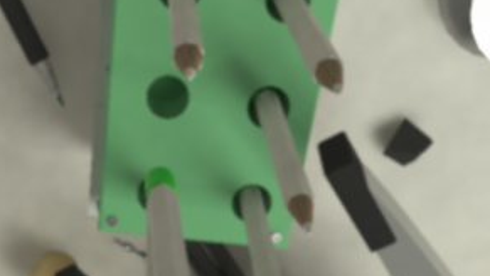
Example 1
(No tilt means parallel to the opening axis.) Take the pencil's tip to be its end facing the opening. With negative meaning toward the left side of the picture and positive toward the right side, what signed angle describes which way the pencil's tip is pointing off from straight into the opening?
-2°
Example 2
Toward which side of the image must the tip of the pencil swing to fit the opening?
Right
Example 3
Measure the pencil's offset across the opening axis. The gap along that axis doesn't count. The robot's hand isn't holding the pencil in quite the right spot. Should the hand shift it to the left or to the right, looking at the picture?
It should shift it to the right.
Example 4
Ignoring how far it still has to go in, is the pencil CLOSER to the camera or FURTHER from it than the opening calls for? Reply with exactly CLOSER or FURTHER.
CLOSER
